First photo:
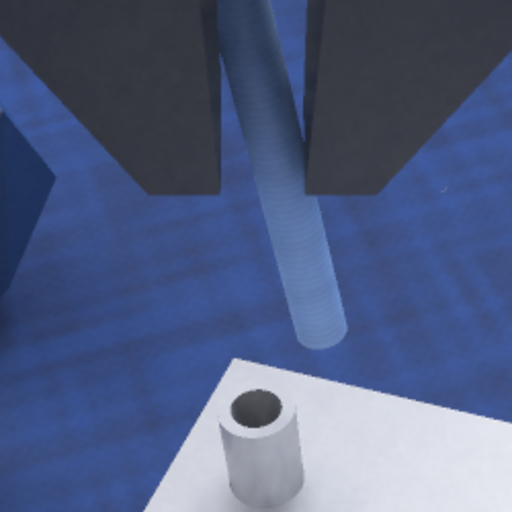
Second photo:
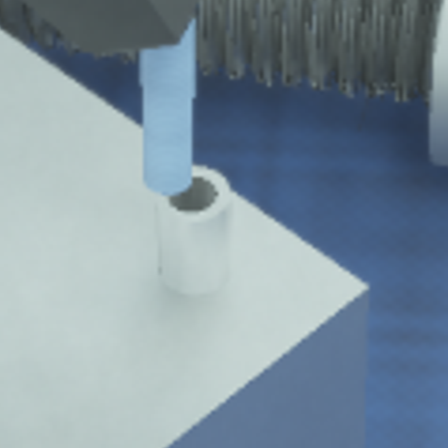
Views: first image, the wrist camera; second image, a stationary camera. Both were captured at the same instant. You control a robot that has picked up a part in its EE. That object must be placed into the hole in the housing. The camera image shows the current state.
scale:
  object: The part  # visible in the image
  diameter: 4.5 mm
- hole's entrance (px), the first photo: (256, 408)
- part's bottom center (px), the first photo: (322, 335)
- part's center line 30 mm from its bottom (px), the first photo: (251, 51)
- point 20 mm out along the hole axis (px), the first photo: (231, 244)
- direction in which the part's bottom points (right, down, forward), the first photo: [0.20, 0.67, 0.71]
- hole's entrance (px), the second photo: (192, 194)
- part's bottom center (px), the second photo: (167, 183)
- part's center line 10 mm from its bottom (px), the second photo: (167, 94)
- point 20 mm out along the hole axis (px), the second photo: (183, 33)
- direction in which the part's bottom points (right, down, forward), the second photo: [0.00, 0.63, 0.77]
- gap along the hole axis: 8.1 mm
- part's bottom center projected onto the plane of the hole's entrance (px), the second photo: (171, 245)
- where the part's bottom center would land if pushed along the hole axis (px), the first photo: (329, 398)
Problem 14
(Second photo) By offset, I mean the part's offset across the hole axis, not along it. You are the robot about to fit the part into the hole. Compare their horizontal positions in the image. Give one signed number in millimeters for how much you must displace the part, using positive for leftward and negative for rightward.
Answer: -2.2 mm
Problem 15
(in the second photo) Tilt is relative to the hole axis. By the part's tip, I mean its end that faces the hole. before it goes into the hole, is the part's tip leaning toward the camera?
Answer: yes
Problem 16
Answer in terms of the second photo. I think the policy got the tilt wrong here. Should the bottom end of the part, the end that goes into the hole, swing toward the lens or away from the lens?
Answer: away
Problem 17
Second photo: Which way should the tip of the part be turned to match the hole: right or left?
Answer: Right
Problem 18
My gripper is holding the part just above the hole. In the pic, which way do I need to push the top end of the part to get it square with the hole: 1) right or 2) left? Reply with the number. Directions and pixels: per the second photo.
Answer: 2
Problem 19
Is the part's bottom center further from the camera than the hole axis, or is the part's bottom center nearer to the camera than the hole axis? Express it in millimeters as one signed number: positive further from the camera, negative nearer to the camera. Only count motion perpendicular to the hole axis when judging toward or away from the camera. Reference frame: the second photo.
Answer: -6.4
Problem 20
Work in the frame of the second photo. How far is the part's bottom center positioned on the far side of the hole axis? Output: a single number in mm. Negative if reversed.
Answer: -6.4
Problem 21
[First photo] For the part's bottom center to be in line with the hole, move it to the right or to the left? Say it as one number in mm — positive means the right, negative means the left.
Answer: -6.8
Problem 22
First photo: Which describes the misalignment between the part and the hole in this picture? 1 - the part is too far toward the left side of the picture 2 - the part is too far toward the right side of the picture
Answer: 2
